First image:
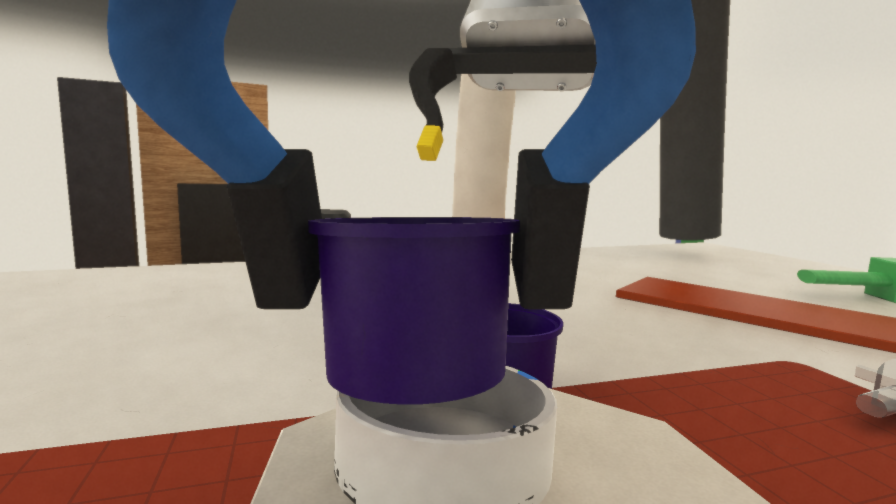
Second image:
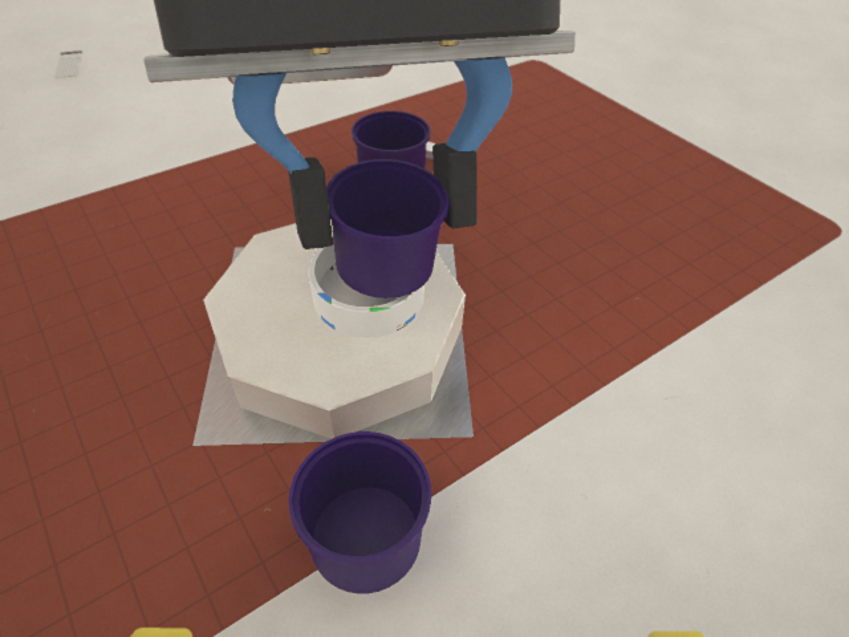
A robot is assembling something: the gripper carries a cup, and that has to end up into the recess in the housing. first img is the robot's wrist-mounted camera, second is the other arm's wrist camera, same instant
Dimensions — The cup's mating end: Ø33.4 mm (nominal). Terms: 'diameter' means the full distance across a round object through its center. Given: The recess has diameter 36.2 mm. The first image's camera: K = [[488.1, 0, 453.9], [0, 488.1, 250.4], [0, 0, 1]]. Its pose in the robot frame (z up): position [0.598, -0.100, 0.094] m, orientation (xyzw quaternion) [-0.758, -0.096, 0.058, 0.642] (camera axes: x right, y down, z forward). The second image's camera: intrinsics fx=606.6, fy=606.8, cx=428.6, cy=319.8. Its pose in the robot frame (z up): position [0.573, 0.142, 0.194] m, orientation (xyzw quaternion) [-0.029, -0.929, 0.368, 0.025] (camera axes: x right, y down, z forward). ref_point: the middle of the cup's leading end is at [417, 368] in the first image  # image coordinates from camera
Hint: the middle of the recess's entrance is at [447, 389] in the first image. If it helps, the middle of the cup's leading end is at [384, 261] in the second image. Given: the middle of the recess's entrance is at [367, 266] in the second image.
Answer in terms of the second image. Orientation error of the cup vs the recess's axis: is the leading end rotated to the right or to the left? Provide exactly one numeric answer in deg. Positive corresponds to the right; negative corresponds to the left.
-3

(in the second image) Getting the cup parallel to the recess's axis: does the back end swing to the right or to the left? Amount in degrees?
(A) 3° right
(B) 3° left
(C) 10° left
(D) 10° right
B
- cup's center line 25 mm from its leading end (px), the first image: [416, 237]
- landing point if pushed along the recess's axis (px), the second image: [385, 267]
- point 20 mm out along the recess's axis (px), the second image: [363, 223]
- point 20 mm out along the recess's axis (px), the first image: [453, 283]
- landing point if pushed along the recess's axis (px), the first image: [416, 383]
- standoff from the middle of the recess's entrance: 2.9 mm
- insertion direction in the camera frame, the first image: [-0.05, 0.99, 0.10]

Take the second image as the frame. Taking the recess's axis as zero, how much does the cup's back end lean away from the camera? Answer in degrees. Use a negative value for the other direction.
1
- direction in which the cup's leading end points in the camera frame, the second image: [-0.08, 0.64, 0.76]

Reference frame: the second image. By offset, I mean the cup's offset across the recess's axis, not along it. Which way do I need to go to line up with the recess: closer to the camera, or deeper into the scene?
Deeper into the scene.
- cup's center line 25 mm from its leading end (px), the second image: [387, 204]
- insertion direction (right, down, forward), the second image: [-0.03, 0.63, 0.78]

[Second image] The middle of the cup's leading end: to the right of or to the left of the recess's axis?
right

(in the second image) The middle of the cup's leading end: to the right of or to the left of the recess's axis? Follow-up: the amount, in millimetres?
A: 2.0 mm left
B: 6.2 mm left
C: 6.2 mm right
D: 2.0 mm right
C

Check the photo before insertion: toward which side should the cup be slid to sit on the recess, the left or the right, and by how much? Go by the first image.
The right, 5.9 mm

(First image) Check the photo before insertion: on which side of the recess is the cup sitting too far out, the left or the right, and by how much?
The left, 5.9 mm
